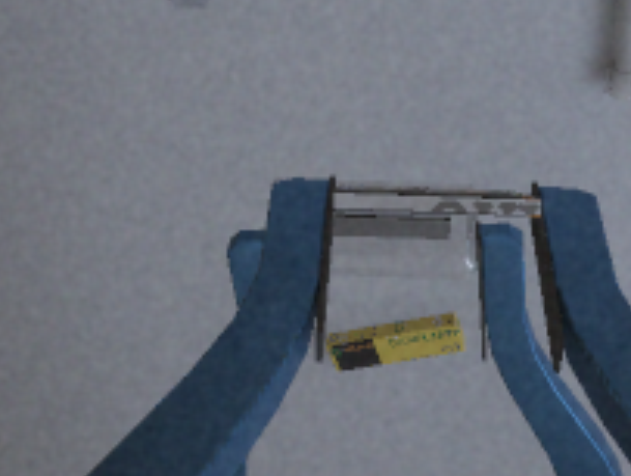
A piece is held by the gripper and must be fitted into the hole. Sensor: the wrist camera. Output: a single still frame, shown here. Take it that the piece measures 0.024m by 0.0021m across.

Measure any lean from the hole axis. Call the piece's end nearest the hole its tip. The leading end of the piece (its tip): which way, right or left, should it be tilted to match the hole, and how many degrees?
Right, 2°

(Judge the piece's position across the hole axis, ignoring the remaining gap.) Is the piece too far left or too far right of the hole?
right

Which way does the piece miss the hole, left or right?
right

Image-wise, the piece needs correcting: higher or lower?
Higher

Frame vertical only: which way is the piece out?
Toward the bottom

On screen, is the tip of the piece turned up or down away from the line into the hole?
up
